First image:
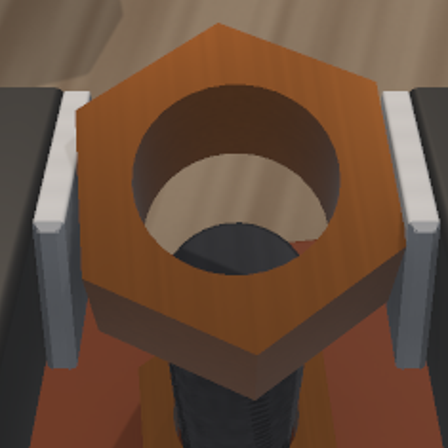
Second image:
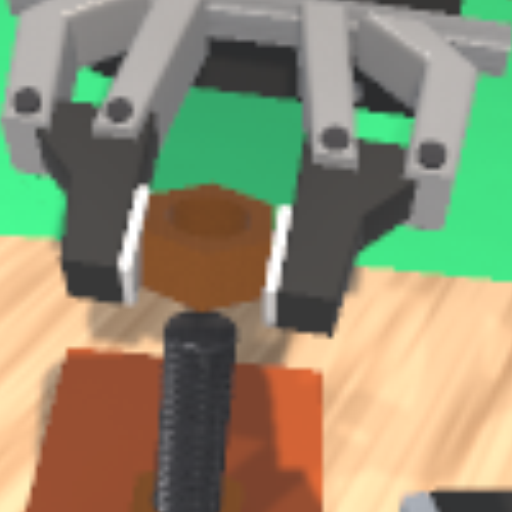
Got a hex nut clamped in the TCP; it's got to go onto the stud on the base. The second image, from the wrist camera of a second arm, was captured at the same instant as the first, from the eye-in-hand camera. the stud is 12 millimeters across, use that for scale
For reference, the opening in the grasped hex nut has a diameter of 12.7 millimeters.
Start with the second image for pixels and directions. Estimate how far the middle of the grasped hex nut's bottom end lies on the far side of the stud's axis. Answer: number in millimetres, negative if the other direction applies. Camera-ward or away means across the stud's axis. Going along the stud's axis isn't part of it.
0
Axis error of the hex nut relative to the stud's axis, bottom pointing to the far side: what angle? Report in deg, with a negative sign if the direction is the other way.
0
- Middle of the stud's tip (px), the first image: (236, 292)
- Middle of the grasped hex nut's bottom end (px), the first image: (236, 237)
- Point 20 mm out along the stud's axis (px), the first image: (236, 183)
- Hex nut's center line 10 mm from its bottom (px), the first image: (236, 176)
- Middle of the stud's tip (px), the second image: (201, 327)
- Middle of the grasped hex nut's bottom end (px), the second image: (205, 274)
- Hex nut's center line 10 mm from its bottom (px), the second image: (209, 218)
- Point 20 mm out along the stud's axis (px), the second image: (209, 218)
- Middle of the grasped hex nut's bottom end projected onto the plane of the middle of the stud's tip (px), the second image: (201, 329)
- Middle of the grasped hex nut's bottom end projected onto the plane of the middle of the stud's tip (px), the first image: (236, 287)
